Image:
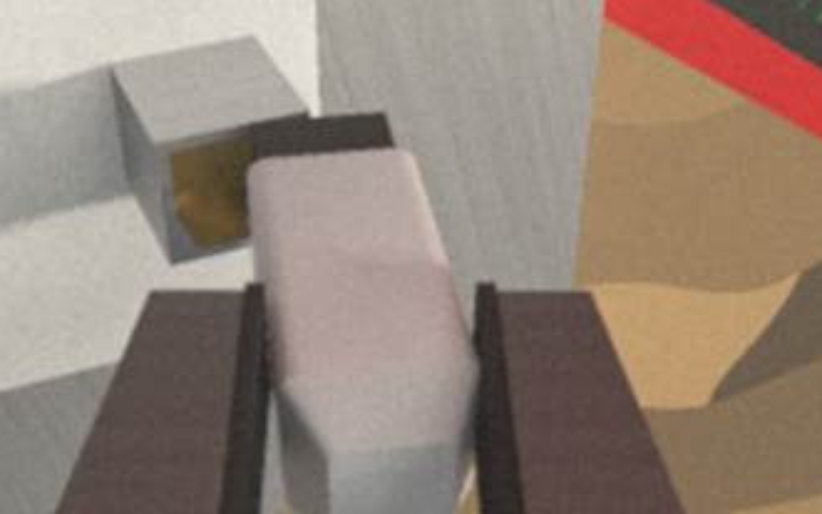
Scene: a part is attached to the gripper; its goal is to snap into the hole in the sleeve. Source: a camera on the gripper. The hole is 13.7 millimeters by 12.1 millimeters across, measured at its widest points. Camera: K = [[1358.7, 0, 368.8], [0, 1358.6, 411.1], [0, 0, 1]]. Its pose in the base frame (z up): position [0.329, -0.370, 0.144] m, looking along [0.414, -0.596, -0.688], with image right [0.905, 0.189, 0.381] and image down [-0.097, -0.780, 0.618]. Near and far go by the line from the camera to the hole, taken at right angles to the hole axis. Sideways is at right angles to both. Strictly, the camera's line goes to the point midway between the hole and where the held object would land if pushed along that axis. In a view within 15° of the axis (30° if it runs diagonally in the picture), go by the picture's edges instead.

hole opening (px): (239, 189)
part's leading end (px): (319, 166)
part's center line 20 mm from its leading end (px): (346, 288)
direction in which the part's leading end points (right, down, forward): [-0.15, -0.68, 0.72]
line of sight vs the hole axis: 36°
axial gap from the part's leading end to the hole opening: 2.8 mm
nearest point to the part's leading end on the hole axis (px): (248, 203)
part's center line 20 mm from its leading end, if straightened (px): (397, 275)

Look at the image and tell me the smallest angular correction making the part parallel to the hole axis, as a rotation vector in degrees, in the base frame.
[-4, 13, 0]

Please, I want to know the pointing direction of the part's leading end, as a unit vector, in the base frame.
[0.23, 0.07, -0.97]

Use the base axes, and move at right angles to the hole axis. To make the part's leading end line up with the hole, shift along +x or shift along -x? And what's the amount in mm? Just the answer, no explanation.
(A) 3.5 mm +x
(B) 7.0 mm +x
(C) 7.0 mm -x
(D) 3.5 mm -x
C

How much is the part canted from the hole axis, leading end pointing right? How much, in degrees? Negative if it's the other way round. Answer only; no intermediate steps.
13

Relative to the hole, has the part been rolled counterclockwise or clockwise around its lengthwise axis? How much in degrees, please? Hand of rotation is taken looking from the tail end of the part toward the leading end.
1° clockwise

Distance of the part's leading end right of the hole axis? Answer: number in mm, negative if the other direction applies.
8.1
